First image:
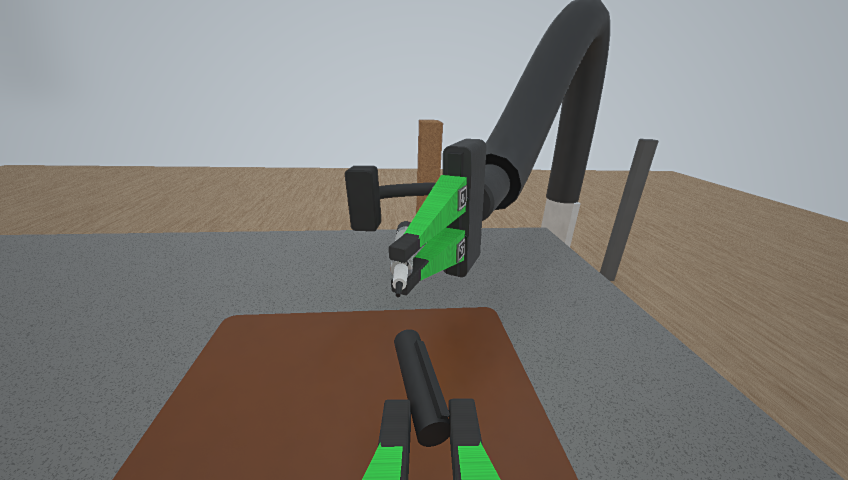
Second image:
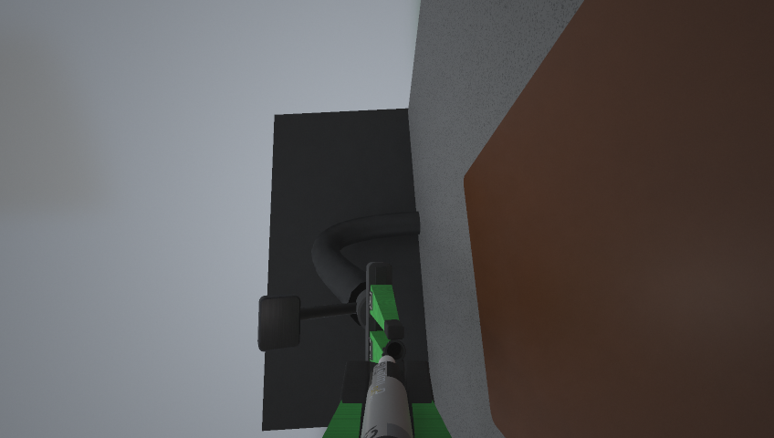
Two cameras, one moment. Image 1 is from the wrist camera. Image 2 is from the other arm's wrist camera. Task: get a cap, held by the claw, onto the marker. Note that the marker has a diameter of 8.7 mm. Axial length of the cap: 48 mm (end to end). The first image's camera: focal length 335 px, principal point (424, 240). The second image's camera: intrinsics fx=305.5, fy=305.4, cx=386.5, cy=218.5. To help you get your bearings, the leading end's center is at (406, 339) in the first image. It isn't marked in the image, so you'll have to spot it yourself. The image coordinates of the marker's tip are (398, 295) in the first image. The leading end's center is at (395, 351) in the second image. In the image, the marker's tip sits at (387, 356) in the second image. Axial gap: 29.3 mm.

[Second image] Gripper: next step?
Swing the cap's rear end 14° toward the camera, pivoting on its leading end. Move the cap 4.5 mm left and 6.2 mm toward the camera. Then slide it straight on.
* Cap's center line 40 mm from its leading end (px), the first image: (428, 413)
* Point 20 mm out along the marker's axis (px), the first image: (395, 318)
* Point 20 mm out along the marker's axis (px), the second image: (387, 344)
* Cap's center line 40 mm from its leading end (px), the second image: (394, 348)
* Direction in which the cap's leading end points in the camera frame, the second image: [-0.01, -0.36, -0.93]
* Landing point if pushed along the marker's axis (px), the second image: (396, 369)
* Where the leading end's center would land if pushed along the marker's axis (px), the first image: (409, 302)
